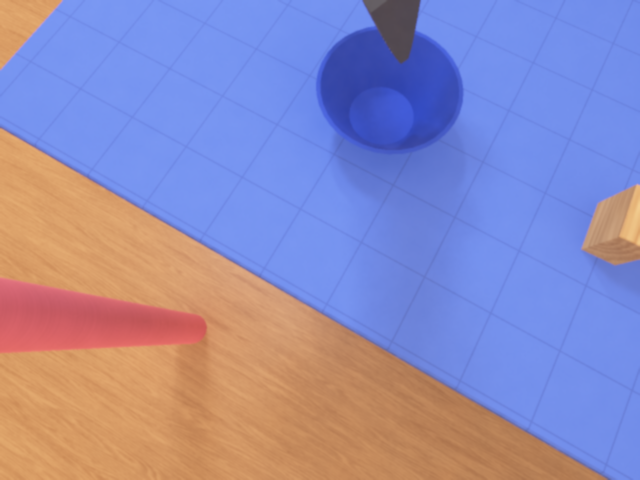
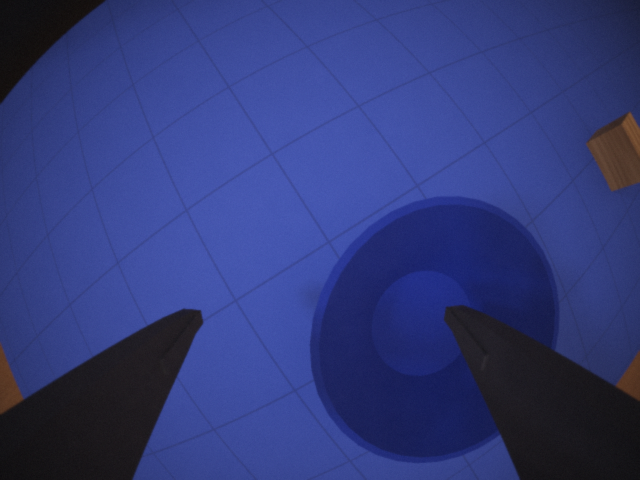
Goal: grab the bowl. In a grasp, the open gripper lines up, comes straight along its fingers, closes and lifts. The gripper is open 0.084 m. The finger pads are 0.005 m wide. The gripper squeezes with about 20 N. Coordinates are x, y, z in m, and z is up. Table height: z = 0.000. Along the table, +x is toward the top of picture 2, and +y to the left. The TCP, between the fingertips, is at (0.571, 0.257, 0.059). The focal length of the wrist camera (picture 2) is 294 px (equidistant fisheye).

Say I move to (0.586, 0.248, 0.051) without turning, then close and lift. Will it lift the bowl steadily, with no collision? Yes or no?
No

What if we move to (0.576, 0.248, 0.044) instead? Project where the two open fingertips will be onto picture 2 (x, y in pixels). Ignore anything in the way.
(239, 299) and (449, 295)

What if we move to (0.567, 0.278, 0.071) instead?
(136, 329) and (397, 337)
